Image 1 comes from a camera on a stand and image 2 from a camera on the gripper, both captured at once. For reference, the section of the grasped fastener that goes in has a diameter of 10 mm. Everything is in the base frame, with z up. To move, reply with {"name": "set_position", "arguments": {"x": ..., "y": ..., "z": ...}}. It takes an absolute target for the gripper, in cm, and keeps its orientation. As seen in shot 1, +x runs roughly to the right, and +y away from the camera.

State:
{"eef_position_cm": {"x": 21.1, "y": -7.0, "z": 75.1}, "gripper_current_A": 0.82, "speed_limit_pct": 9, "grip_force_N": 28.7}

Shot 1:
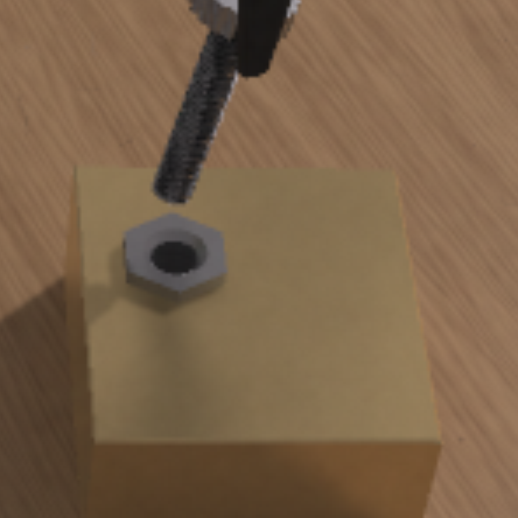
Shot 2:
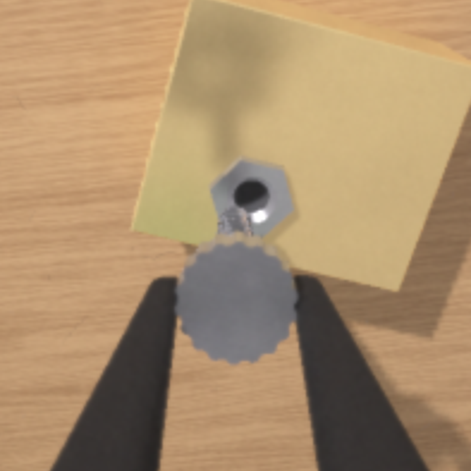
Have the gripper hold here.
{"name": "set_position", "arguments": {"x": 21.1, "y": -7.0, "z": 75.1}}
